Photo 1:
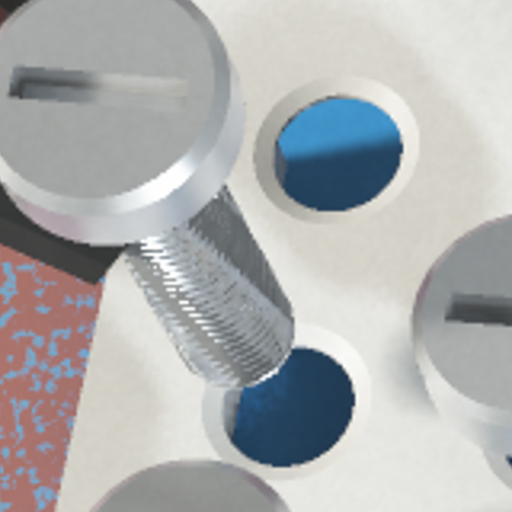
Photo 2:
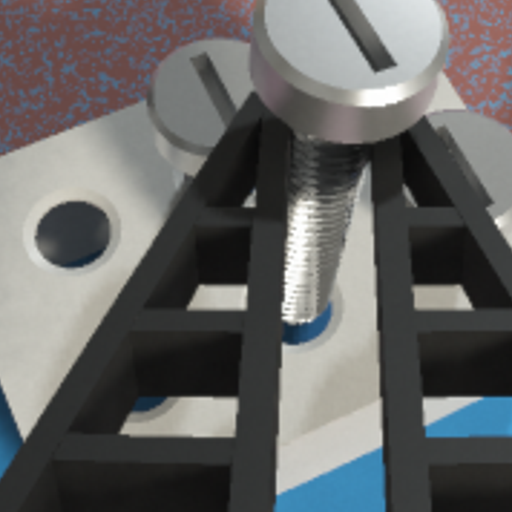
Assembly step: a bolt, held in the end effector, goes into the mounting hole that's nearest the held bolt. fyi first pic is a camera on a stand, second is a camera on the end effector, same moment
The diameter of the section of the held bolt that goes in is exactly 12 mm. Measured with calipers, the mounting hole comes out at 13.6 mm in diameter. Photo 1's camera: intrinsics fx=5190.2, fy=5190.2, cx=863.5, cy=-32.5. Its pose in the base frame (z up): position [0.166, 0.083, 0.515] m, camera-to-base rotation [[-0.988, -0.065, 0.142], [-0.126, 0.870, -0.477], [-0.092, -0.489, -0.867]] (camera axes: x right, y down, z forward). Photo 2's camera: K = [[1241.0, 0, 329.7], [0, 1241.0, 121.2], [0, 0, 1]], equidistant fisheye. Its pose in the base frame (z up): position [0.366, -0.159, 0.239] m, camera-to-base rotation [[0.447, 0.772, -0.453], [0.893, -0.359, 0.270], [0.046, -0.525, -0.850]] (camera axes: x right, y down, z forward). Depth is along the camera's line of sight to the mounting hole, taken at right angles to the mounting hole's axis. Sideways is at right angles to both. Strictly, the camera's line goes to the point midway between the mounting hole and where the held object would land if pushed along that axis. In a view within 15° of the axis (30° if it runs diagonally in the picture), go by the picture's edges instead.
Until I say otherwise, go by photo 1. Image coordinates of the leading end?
[238, 334]

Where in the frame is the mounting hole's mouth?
[286, 401]

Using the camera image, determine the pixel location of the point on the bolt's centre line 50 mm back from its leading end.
[134, 152]

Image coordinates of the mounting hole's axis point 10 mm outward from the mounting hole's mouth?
[267, 359]

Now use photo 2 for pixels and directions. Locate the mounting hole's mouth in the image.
[292, 305]

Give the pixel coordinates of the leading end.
[293, 291]

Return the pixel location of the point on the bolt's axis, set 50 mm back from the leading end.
[335, 100]

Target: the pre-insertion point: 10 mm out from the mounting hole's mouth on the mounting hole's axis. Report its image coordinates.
[293, 280]

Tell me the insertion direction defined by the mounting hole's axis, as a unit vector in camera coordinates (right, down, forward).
[-0.05, 0.53, 0.85]

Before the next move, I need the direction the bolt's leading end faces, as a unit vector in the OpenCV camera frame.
[-0.13, 0.58, 0.80]

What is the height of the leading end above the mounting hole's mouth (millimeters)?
12.6 mm

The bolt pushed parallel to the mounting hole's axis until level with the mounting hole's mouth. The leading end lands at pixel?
[292, 322]

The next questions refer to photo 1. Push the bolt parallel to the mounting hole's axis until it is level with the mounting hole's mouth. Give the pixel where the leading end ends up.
[262, 387]

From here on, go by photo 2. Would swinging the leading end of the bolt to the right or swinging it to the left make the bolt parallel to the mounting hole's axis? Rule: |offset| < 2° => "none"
right

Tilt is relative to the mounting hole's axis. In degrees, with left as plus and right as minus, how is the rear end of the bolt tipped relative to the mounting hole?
-5°

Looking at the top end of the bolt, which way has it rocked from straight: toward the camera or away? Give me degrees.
Away from the camera, 5°

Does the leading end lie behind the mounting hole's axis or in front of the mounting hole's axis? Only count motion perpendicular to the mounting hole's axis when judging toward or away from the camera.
in front

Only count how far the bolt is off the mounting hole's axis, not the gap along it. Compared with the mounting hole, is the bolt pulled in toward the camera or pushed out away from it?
Pulled in

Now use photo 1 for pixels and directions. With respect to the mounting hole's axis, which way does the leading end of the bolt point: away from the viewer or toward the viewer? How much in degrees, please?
away, 6°
